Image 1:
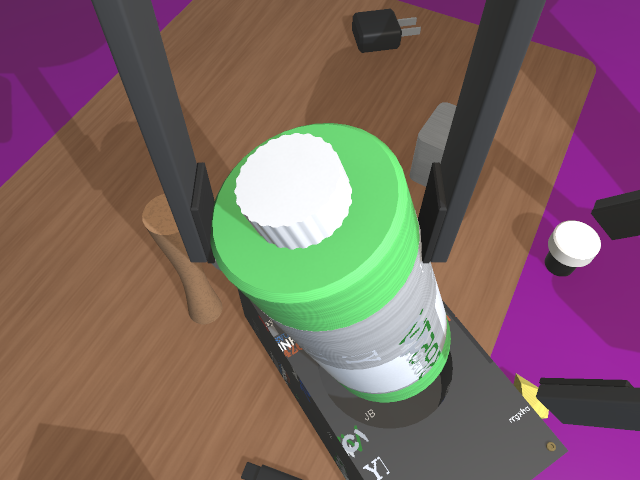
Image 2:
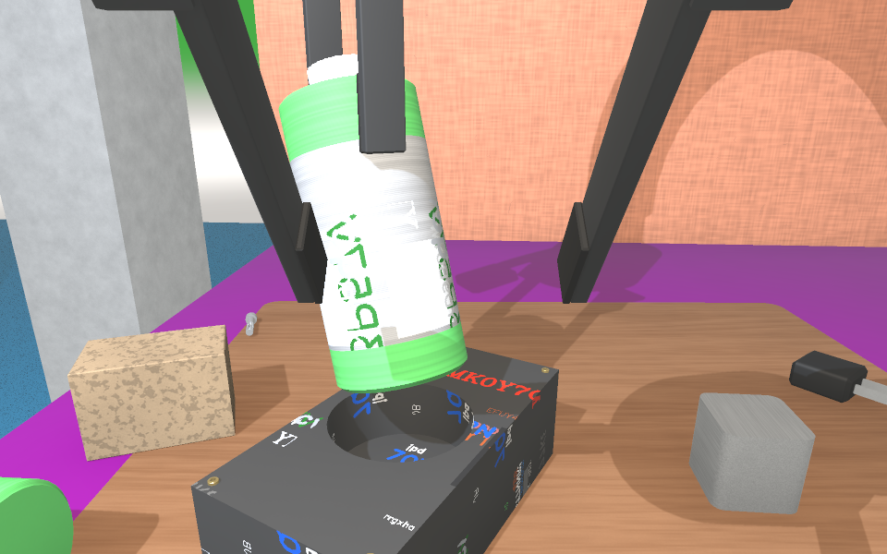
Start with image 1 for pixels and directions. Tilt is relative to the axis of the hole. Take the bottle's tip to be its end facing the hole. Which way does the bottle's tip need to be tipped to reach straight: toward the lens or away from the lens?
Toward the lens, by 9°.
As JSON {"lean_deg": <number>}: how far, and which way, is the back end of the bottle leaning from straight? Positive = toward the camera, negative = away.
{"lean_deg": 9}
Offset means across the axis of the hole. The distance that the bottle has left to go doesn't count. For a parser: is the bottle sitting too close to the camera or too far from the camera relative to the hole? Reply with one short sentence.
It is too far from the camera.
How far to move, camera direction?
2 mm toward the camera.
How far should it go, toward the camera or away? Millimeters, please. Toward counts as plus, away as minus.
+2 mm
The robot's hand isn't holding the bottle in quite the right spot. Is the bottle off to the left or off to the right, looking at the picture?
It's off to the left.
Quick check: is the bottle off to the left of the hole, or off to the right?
It's off to the left.
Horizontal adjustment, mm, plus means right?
2 mm
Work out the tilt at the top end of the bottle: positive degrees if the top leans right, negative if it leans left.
-15°
